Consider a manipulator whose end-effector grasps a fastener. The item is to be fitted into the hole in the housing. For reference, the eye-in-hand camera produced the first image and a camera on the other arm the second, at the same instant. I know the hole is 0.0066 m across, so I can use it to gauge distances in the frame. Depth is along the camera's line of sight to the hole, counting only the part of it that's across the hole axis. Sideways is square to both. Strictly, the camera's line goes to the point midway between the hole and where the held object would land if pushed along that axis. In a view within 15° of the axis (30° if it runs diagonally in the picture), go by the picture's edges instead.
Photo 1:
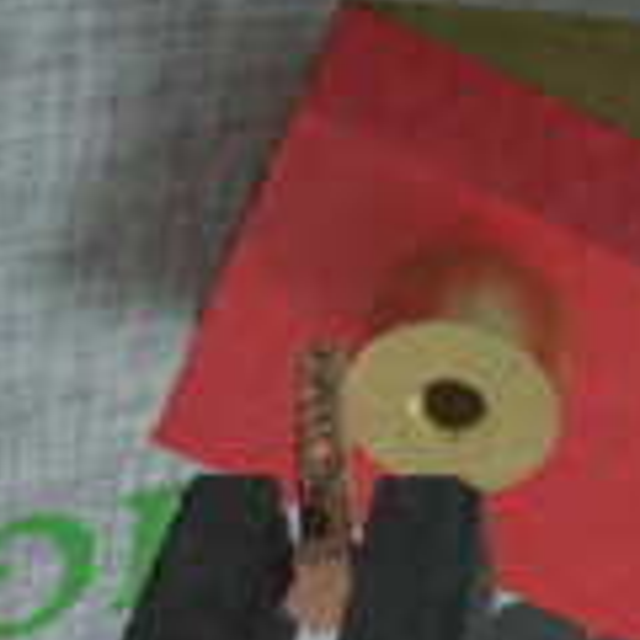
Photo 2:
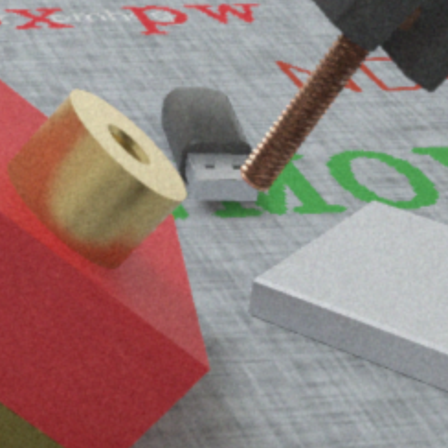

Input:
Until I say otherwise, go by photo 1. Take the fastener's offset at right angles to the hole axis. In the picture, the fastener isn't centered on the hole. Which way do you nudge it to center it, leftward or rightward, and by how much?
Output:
Rightward, 13 mm
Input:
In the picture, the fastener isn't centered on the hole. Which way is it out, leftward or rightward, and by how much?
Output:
Leftward, 13 mm
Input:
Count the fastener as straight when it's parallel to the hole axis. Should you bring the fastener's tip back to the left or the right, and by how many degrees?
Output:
The right, 12.1°
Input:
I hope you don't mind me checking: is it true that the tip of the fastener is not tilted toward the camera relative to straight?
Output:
Yes
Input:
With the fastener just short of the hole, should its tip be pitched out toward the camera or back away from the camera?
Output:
Out toward the camera
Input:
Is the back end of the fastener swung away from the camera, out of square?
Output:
No
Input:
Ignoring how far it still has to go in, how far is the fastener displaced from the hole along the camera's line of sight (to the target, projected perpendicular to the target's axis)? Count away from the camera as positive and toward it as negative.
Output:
-9 mm
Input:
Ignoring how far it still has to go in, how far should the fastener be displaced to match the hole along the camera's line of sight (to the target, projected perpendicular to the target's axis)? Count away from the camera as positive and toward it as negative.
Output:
+9 mm
